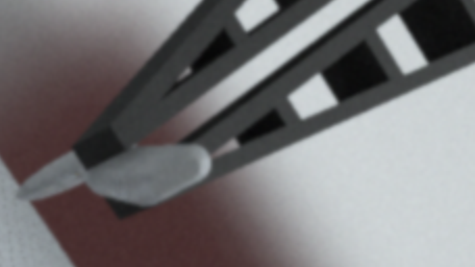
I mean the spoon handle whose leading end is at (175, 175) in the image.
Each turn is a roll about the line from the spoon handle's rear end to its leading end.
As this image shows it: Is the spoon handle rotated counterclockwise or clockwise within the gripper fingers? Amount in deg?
Clockwise, 6.5°

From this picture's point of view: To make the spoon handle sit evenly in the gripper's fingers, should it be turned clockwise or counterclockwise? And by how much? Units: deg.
Counterclockwise, 6.5°

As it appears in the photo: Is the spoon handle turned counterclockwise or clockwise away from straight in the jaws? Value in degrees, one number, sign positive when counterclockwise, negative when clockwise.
-6.5
